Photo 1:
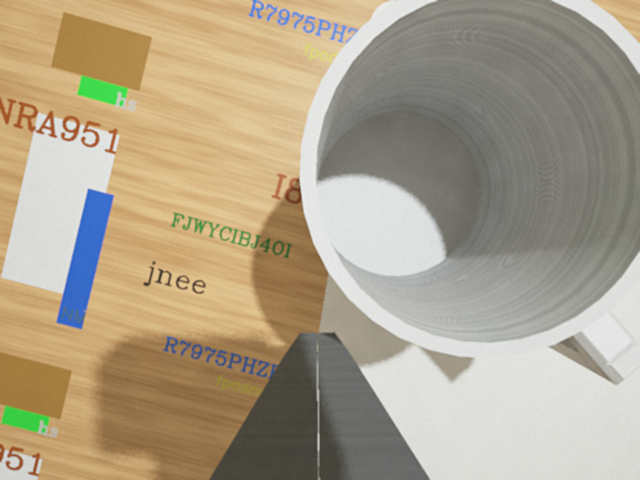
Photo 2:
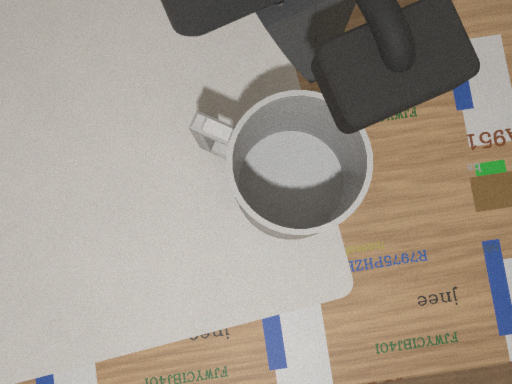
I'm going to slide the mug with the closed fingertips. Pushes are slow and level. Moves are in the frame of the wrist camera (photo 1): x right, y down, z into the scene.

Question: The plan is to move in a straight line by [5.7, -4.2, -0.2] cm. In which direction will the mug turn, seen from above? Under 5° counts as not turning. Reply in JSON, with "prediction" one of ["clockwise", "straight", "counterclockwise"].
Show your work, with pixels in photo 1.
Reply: The push goes from [317, 342] to [484, 219].
In photo 1, it goes mostly right.
The center of mass is at [429, 201]. Projected to the push's height, it's at [443, 199].
The push's line passes below the center of mass.
Pushing right, below the center of mass, turns it counterclockwise.
Answer: {"prediction": "counterclockwise"}

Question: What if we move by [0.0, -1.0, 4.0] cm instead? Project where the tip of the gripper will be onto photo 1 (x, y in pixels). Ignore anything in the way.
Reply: [318, 296]

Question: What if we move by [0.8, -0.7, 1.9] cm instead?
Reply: [338, 312]

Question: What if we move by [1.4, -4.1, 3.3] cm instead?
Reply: [351, 228]

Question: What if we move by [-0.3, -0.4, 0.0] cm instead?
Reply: [309, 330]

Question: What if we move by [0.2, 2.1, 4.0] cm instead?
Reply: [322, 365]

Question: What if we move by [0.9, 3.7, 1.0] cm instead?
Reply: [341, 435]

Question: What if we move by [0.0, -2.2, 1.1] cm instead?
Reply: [317, 276]
